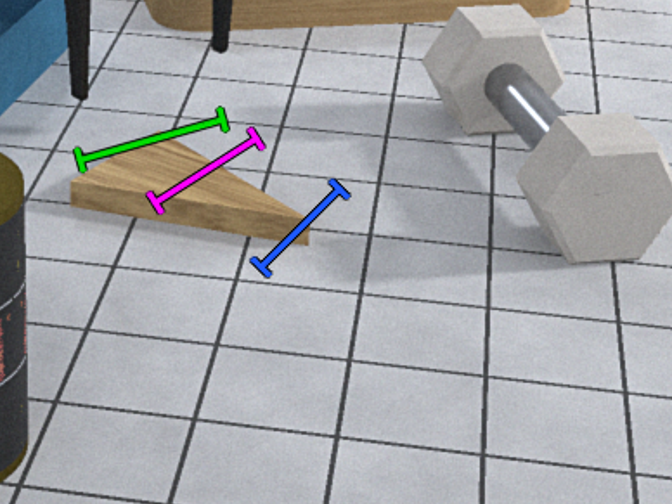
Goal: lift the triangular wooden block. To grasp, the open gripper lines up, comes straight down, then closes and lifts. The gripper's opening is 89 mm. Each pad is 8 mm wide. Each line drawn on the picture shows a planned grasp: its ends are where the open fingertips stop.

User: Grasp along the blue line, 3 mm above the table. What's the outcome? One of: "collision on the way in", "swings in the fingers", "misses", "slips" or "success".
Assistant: success
